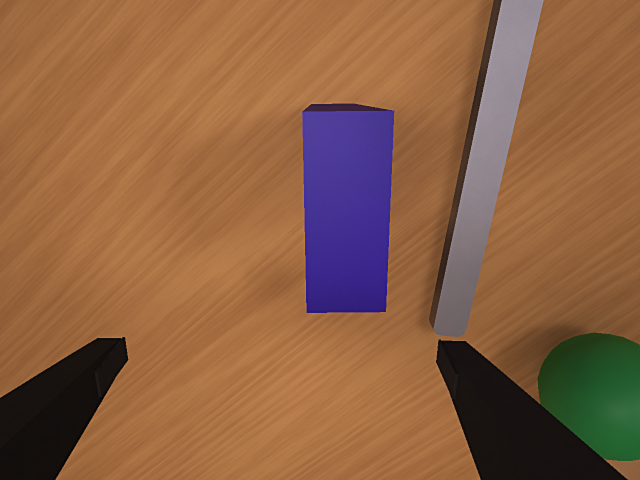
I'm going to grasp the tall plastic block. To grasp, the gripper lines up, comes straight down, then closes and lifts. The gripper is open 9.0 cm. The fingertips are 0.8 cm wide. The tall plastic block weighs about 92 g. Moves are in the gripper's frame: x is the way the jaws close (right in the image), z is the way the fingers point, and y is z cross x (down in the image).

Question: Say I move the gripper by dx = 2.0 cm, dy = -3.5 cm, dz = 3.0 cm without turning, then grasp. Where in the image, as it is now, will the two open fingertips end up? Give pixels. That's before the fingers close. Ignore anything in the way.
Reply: (212, 205) and (484, 208)

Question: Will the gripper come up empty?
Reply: No
